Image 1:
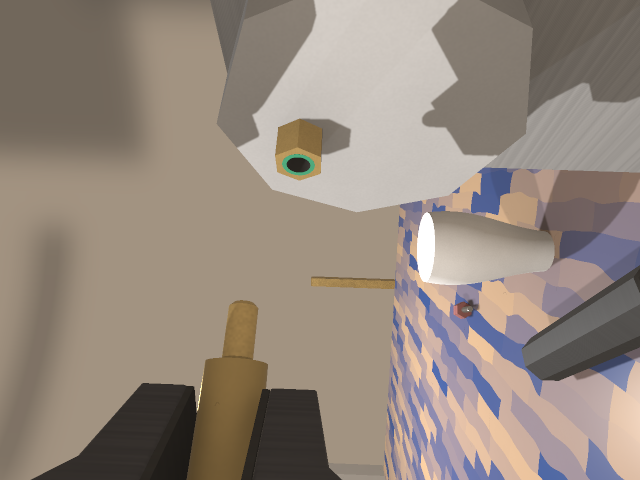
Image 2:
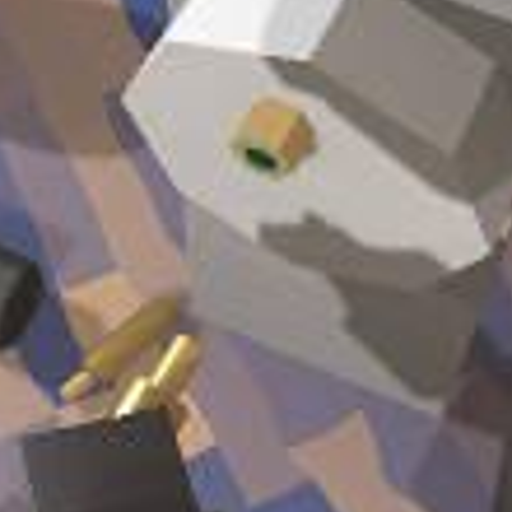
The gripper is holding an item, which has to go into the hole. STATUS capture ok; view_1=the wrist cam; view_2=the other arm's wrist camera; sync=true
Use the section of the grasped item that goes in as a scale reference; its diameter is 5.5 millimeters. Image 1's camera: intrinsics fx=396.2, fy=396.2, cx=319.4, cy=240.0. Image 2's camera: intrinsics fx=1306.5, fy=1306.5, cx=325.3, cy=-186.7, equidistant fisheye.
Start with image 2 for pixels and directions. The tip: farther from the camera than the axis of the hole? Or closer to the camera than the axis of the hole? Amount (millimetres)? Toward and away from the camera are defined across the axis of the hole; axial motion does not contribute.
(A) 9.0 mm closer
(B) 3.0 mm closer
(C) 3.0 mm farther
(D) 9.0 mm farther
A
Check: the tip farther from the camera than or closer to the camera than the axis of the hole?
closer
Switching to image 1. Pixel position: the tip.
x=244, y=303
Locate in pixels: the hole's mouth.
x=298, y=165
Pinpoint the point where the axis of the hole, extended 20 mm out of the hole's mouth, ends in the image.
x=293, y=233
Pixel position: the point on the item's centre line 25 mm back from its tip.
x=226, y=453
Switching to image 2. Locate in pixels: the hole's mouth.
x=261, y=159
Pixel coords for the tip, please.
x=193, y=341
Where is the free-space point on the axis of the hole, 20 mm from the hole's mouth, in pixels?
x=210, y=248
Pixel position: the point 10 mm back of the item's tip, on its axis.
x=161, y=392
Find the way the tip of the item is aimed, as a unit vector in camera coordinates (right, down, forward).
[0.44, -0.62, 0.65]
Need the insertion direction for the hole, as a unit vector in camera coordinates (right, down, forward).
[0.41, -0.62, 0.67]
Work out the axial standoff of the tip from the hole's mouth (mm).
39.4 mm
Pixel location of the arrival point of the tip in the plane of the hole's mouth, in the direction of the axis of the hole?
x=298, y=152
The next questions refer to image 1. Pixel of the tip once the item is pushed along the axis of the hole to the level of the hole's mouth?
x=265, y=144
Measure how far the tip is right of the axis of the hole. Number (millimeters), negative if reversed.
-8.5
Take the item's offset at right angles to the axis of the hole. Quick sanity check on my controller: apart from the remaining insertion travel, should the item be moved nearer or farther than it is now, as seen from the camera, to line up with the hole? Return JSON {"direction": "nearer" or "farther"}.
{"direction": "farther"}
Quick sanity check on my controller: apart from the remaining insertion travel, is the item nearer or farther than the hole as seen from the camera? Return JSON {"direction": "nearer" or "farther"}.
{"direction": "nearer"}
